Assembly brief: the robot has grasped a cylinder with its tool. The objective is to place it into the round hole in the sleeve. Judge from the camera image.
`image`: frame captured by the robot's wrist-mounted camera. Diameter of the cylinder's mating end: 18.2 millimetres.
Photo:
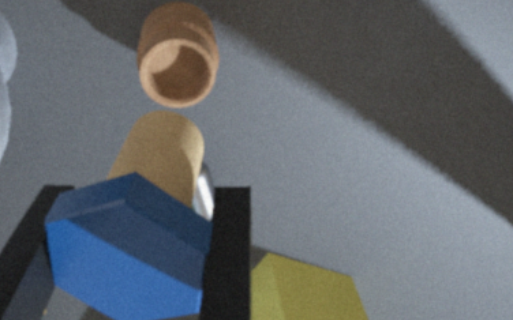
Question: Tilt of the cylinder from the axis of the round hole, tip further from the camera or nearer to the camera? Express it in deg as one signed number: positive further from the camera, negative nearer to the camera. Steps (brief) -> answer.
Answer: Tip at x=167, y=140
30 mm back along its center line: x=140, y=218
If it were straight, that would be at x=167, y=227
The difference has a component of 7.0 px nearer to the camera
At about 3.76 px/mm, that's 7.0 / 3.76 = 1.9 mm
Its tail end leans asin(1.9 / 30) = 4° that way, so its tip points further from the camera
Final answer: 4
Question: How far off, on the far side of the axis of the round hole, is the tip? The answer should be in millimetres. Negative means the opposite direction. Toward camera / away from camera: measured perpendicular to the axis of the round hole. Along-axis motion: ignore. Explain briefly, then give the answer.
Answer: Tip at x=167, y=140, round hole at x=177, y=74
Gap along the axis ≈ 41.5 mm
Pushed straight in, it lands at x=169, y=68
Its miss has a component of 6.2 px nearer to the camera
Scale that way ≈ 2.8 px/mm
Offset = 6.2 / 2.8 = 2.2 mm
Final answer: -2.2
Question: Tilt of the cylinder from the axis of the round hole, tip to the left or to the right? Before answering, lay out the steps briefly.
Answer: Tip at x=167, y=140
30 mm back along its center line: x=140, y=218
If it were straight, that would be at x=167, y=227
The difference has a component of 26.6 px to the left
At about 5.2 px/mm, that's 26.6 / 5.2 = 5.1 mm
Its tail end leans asin(5.1 / 30) = 10° that way, so its tip points to the right
Final answer: right
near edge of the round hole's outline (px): x=178, y=45
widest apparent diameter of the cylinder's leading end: 58 px
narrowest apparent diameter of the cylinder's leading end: 49 px
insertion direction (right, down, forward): [-0.17, -0.53, 0.83]
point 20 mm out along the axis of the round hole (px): x=178, y=104
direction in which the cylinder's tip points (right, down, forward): [-0.01, -0.47, 0.88]
